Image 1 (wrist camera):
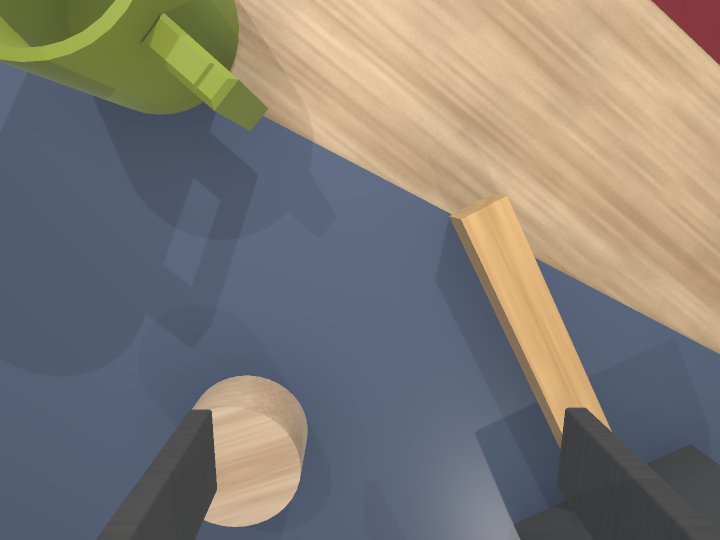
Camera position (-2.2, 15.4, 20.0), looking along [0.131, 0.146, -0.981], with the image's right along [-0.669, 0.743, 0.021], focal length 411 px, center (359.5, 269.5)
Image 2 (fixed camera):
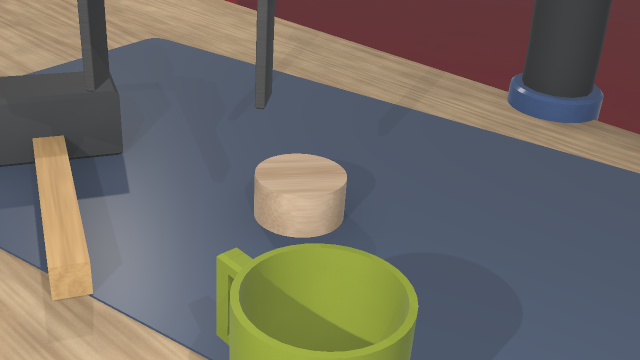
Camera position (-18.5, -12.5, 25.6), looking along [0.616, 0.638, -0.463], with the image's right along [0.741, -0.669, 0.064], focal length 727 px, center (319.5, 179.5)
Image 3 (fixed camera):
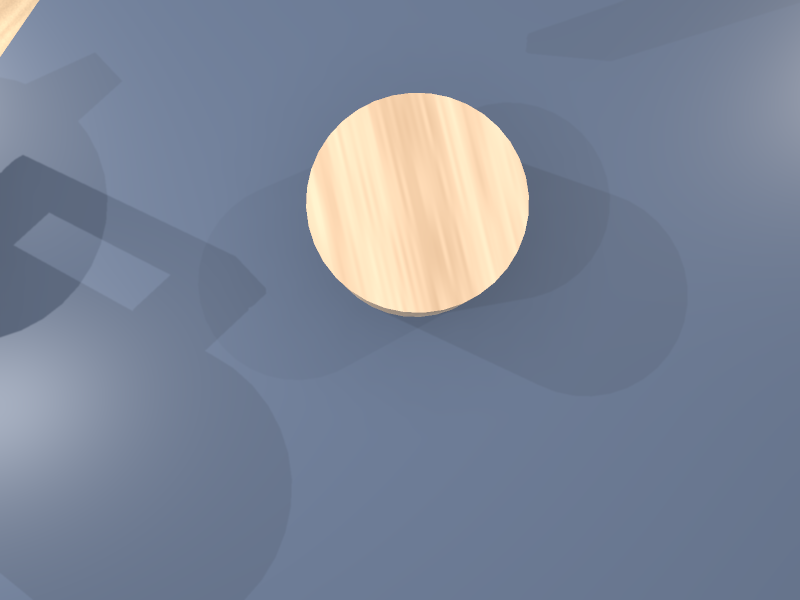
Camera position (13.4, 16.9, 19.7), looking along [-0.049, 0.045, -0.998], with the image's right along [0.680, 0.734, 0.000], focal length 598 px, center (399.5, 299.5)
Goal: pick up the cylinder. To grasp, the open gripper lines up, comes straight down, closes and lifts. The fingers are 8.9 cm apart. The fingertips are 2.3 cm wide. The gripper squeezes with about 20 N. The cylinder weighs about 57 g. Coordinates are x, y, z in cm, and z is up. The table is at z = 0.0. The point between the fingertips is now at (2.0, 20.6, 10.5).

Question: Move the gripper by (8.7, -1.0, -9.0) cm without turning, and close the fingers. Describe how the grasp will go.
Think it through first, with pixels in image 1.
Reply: Open fingertips: (150, 442) and (330, 440)
Their height above the table: 1.5 cm
Way in: clear.
The fingers overlap it by 1.6 cm from their tips.
Width at the pads: 6.1 cm
Once gripped, the pads press on it head-on.
Weight: about 57 g
Center of mass: (241, 447), 0.3 cm horizontally from the middle of where it's gripped
The pads can hold that.
Answer: It's held firmly, and lifts cleanly.

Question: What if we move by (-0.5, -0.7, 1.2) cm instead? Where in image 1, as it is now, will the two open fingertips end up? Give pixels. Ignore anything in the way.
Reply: (187, 447) and (580, 444)

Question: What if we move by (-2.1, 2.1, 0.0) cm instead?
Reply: (329, 441) and (668, 438)

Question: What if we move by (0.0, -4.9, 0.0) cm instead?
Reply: (54, 328) and (424, 328)

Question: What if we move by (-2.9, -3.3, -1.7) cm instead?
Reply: (208, 268) and (526, 269)

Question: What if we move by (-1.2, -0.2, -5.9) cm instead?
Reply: (278, 332) and (503, 332)

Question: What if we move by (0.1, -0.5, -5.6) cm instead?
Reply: (250, 352) and (478, 351)

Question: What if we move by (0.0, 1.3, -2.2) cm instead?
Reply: (272, 430) and (553, 429)
